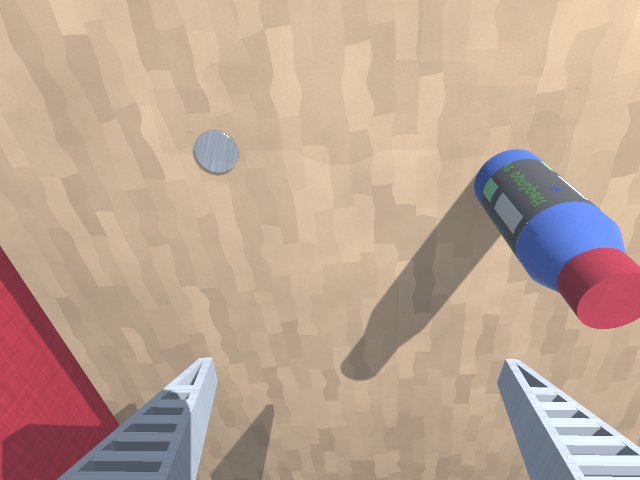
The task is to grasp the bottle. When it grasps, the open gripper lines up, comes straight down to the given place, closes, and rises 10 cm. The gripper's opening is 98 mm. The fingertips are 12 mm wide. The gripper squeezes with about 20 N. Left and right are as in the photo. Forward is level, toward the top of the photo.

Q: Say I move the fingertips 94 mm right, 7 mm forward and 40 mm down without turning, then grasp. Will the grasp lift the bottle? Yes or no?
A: Yes

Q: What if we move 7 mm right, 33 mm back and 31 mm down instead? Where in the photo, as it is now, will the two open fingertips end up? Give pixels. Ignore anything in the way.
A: [257, 361] and [473, 362]
